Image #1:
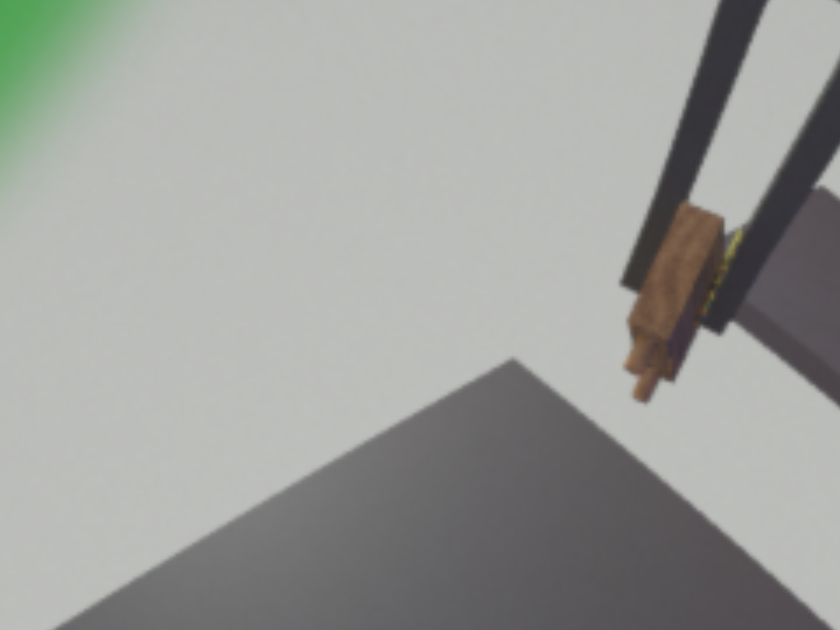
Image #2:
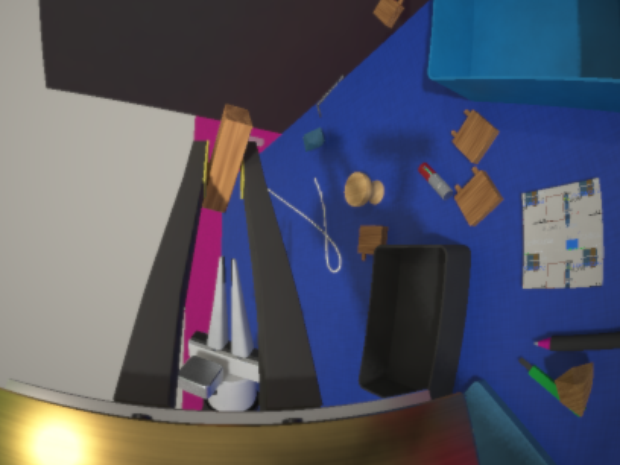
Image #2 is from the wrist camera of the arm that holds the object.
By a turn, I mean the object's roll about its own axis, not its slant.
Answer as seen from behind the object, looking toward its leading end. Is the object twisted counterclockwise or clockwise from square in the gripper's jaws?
Clockwise
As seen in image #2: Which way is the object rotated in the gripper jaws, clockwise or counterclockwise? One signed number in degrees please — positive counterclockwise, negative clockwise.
-14
